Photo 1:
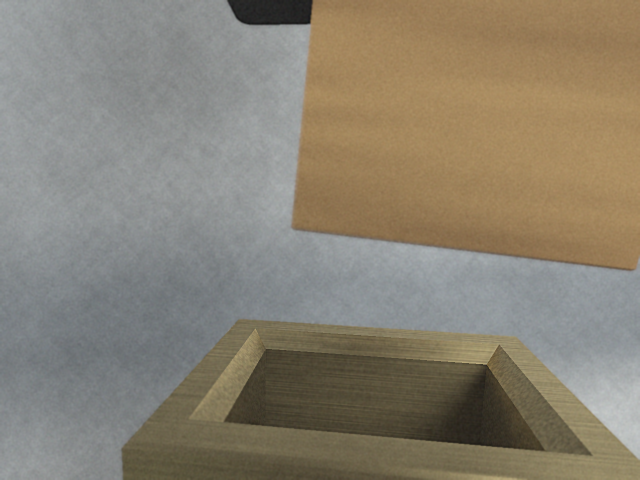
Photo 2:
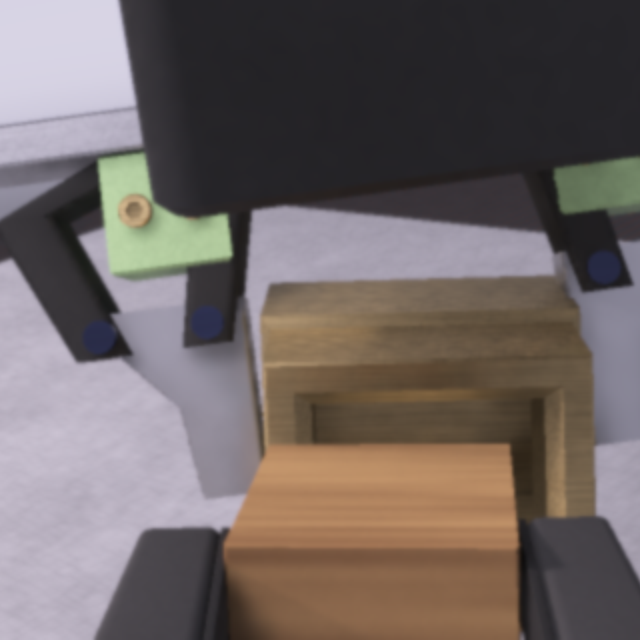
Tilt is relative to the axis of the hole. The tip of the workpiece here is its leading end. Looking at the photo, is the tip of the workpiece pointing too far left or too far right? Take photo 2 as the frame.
It's pointing too far right.

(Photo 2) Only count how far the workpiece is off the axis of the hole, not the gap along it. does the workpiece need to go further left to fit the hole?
no

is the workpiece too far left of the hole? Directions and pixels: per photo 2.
yes

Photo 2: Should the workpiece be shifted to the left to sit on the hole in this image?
No

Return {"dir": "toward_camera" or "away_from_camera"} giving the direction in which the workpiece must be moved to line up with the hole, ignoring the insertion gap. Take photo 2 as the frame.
{"dir": "away_from_camera"}
